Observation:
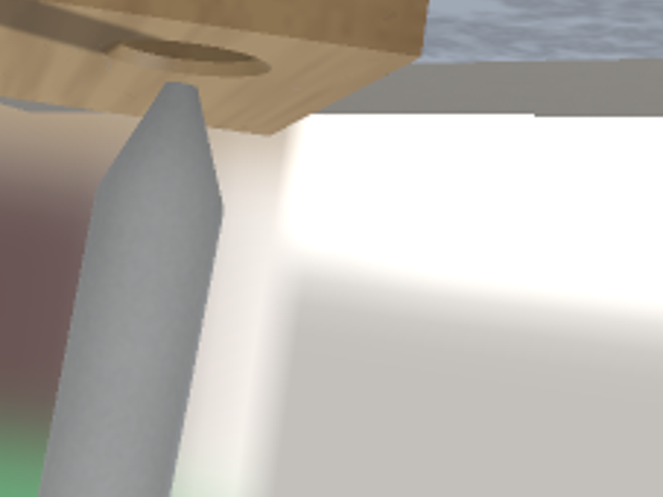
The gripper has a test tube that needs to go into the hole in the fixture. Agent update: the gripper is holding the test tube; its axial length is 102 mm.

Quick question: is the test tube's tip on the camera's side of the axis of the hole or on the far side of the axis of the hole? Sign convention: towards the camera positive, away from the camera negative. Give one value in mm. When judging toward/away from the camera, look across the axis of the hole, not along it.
-1.9
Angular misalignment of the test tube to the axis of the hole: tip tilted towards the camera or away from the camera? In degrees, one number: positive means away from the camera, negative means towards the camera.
0
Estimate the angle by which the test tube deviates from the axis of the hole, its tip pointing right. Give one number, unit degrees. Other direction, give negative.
3
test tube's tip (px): (181, 85)
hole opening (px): (184, 58)
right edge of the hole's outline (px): (258, 68)
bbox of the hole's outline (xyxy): [111, 42, 258, 74]
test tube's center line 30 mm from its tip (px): (119, 411)
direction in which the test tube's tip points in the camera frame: [0.19, -0.98, 0.03]
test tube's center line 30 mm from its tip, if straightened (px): (134, 414)
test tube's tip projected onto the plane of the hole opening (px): (184, 62)
